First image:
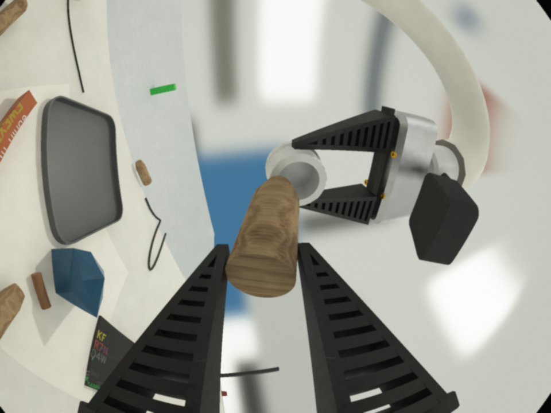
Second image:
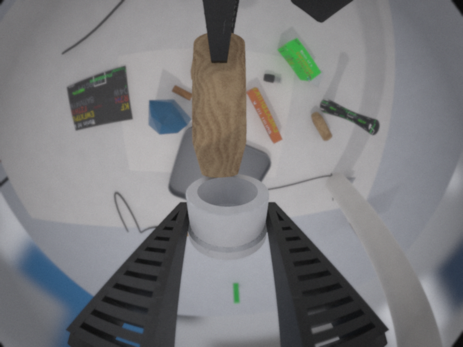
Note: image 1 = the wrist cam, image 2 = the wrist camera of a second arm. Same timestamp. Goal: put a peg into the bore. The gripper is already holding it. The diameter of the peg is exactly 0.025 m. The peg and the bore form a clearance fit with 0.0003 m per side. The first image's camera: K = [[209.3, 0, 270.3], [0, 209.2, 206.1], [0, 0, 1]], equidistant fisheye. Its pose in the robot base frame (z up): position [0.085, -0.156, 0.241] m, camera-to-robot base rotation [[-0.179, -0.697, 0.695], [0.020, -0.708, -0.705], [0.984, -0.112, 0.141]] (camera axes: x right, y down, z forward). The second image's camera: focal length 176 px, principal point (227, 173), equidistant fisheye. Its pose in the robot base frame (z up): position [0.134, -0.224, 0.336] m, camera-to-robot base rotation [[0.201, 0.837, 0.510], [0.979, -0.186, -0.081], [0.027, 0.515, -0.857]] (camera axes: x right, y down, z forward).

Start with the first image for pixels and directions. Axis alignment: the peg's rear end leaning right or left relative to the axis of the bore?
left
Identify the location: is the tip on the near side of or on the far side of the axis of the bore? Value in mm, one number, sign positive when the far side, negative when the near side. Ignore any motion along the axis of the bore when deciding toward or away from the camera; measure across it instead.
0
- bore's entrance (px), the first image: (298, 181)
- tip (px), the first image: (278, 189)
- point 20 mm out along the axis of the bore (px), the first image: (305, 199)
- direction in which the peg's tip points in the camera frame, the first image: [0.13, -0.55, 0.83]
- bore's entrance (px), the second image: (227, 189)
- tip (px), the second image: (219, 173)
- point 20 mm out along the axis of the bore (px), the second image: (227, 142)
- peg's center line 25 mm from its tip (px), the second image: (219, 120)
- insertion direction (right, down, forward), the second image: [0.00, 0.92, 0.40]
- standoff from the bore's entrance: 2 mm
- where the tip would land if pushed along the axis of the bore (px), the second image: (220, 177)
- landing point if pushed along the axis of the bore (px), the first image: (278, 187)
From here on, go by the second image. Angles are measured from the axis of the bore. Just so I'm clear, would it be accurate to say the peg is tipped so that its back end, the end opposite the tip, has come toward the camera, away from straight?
No
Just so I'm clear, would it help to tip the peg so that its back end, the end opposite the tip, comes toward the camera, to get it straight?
Yes
